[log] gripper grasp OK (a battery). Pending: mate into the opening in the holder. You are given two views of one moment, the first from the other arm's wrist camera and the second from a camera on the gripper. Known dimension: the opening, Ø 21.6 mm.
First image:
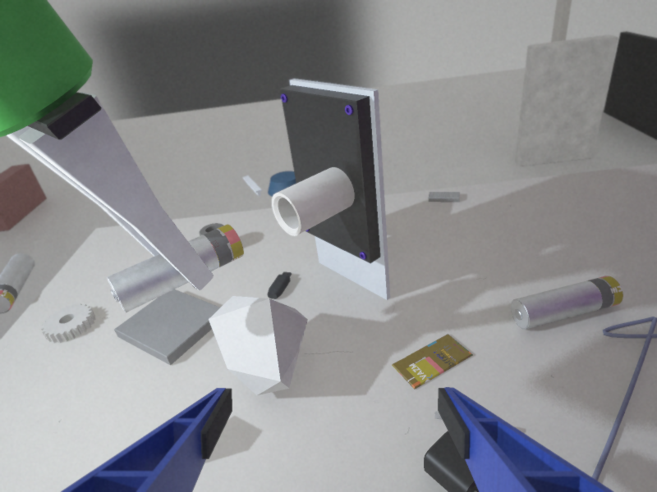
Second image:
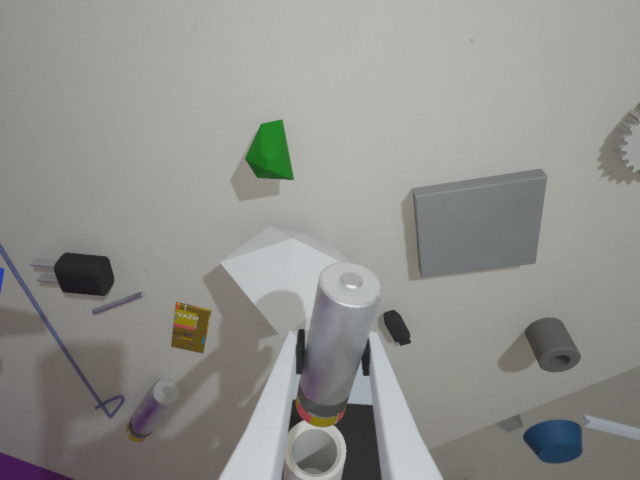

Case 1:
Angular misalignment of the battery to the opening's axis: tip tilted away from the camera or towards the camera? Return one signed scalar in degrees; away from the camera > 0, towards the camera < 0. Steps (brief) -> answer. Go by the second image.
If it were straight, the battery would be seen about 32° from end-on
It's seen about 33° from end-on
Its rear end leans 33 - 32 = 1° away from the camera, so its tip points towards the camera
So: -1
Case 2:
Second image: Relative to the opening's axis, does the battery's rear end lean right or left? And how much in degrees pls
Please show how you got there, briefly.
Tip at [320, 403]
50 mm back along its center line: [340, 323]
If it were straight, that would be at [329, 323]
The difference has a component of 11.4 px right
At about 2.87 px/mm, that's 11.4 / 2.87 = 4.0 mm
Its rear end leans asin(4.0 / 50) = 5° that way, so its tip points left
So: right, 5 degrees
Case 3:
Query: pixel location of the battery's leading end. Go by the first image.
[235, 240]
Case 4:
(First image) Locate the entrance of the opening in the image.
[285, 214]
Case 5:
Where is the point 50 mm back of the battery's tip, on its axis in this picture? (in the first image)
[153, 278]
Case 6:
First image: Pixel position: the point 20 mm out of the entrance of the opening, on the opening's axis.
[260, 227]
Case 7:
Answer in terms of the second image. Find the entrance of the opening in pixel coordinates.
[315, 448]
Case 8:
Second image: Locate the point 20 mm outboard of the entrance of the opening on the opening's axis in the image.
[317, 426]
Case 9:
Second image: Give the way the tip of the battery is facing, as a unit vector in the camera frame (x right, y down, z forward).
[-0.14, 0.79, 0.59]
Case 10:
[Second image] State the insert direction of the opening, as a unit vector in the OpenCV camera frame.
[-0.06, 0.80, 0.60]
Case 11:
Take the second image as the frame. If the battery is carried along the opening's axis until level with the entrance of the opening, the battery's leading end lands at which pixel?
[315, 448]
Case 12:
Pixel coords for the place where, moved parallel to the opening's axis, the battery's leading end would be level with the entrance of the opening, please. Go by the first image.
[285, 214]
